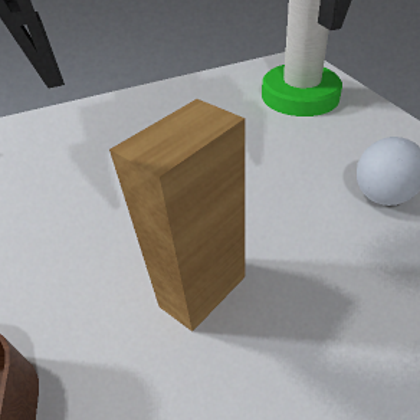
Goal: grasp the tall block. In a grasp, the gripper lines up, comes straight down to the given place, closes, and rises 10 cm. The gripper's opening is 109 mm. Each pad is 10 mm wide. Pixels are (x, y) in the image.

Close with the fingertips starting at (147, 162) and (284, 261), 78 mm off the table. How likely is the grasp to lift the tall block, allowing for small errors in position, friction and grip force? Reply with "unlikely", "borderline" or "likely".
likely
